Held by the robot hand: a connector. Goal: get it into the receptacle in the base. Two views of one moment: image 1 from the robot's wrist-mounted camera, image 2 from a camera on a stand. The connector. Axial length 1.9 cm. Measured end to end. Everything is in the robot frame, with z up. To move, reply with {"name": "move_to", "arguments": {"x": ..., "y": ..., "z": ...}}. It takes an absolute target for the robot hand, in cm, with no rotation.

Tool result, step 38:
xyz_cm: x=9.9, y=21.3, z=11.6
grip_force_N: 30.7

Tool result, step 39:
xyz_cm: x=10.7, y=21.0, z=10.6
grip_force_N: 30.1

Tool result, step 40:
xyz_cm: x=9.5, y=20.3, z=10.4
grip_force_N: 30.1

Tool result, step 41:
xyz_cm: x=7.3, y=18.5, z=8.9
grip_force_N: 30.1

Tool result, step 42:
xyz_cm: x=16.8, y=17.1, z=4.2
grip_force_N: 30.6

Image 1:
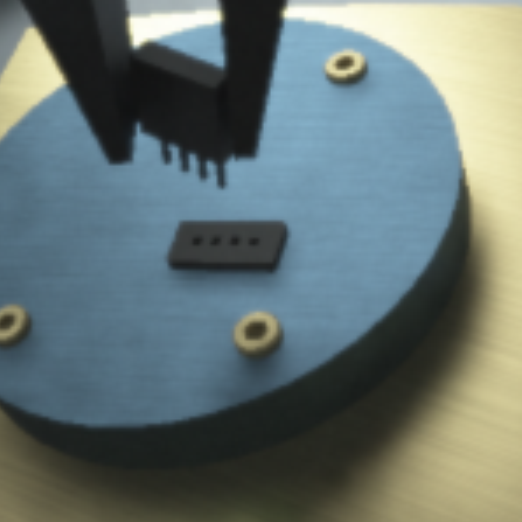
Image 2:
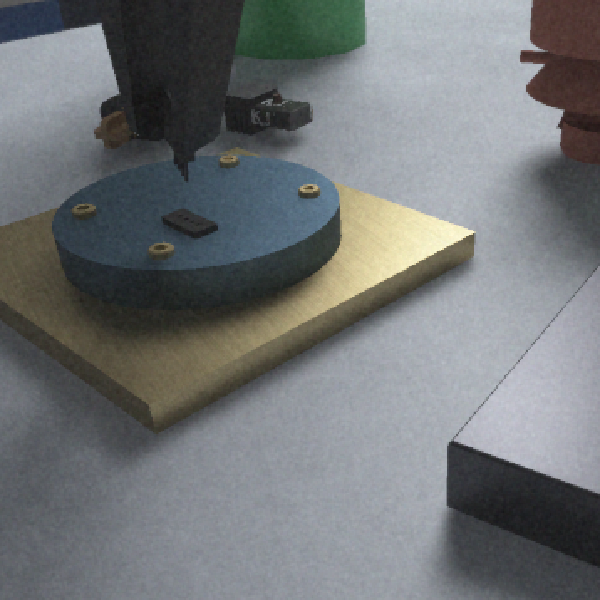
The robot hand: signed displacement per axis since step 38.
x=6.9, y=-4.2, z=-7.4
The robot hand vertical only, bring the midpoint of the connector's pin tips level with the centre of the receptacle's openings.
{"name": "move_to", "arguments": {"x": 16.8, "y": 17.1, "z": 3.0}}
